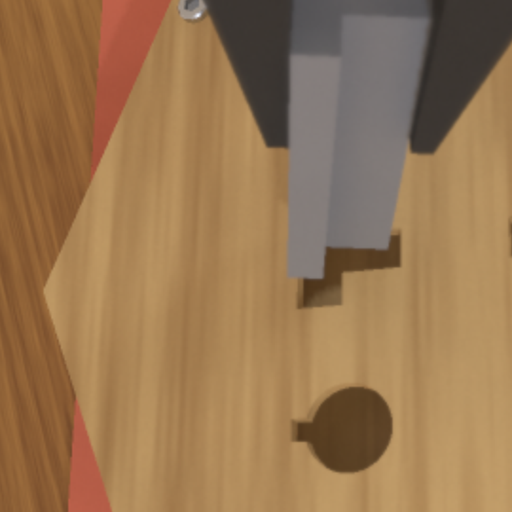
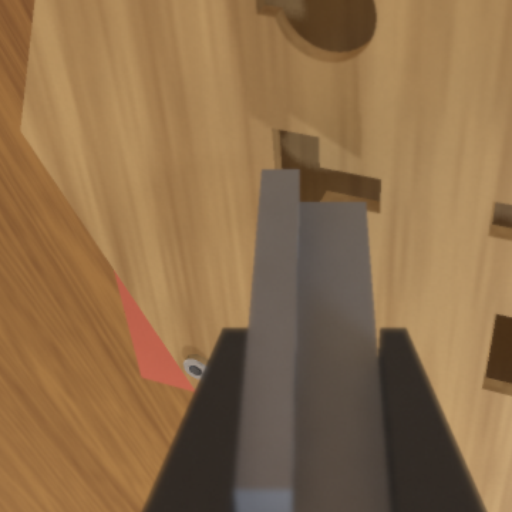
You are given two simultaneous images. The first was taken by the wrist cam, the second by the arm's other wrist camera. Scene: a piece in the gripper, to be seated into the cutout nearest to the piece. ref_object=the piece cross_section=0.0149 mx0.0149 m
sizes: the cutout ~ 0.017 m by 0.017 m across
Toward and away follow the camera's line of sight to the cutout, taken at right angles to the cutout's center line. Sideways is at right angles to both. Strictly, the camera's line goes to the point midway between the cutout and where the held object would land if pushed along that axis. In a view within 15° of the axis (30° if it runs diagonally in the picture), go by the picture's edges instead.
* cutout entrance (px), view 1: (348, 252)
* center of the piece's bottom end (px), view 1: (338, 234)
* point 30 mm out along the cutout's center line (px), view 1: (283, 182)
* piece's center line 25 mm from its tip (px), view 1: (347, 152)
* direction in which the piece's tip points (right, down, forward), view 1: [-0.02, 0.38, 0.93]
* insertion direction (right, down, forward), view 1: [0.33, 0.27, 0.91]
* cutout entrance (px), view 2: (327, 186)
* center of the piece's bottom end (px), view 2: (314, 214)
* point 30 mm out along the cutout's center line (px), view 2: (251, 319)
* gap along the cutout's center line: 7.4 mm
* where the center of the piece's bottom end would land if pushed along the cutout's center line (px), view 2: (331, 184)
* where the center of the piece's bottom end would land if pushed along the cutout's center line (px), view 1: (352, 249)
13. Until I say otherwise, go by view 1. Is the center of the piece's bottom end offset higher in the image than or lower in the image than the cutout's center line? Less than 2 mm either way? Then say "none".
none
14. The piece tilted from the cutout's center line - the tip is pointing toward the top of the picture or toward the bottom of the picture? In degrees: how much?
6° down
